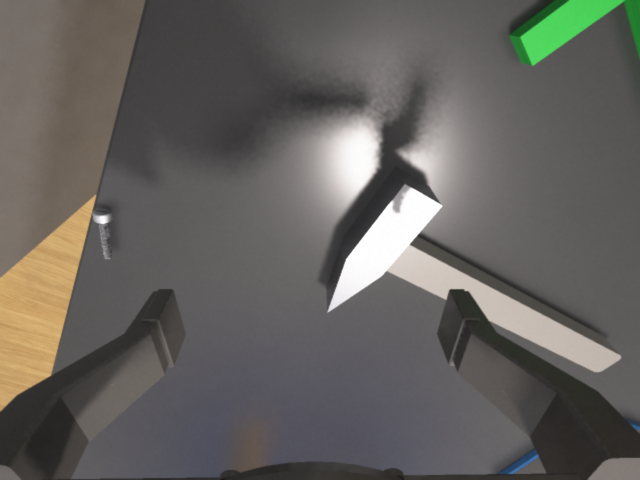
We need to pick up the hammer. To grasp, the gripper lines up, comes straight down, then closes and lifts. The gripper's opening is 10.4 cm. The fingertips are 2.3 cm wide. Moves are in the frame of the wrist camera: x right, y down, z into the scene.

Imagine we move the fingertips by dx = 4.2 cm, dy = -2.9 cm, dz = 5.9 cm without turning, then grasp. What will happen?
It's held firmly, and lifts cleanly.

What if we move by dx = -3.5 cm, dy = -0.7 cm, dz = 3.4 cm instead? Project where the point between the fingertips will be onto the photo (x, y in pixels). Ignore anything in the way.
(242, 285)

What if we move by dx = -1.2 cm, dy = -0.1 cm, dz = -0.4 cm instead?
(280, 310)
